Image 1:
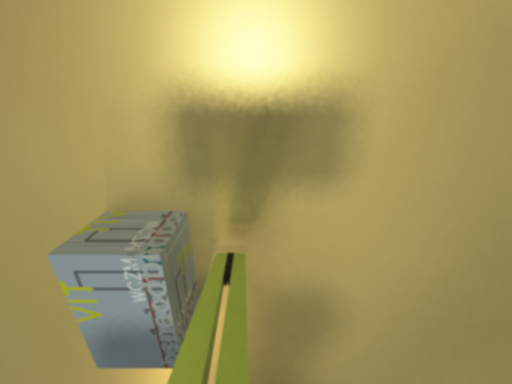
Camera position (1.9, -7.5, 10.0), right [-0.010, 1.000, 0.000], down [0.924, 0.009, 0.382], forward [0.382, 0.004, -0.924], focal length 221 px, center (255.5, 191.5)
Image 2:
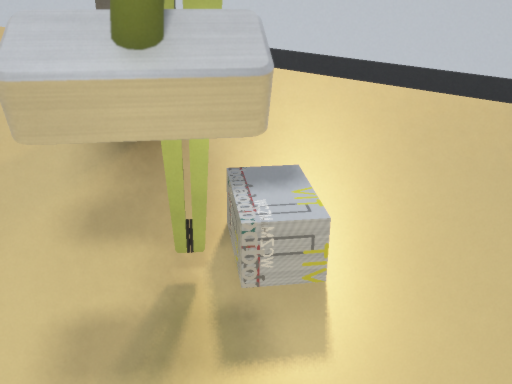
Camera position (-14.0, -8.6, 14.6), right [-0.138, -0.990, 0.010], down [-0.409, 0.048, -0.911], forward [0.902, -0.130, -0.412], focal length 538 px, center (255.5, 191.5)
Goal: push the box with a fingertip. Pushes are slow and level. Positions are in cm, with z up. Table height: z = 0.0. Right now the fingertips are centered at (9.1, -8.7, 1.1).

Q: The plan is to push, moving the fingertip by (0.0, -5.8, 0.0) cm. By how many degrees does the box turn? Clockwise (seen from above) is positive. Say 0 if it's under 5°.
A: -49

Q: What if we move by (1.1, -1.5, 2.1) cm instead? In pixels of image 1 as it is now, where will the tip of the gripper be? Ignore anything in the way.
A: (191, 308)

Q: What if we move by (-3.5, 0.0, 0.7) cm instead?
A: (227, 198)

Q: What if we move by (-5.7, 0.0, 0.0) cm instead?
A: (226, 141)

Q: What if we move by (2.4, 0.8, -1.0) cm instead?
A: (247, 280)
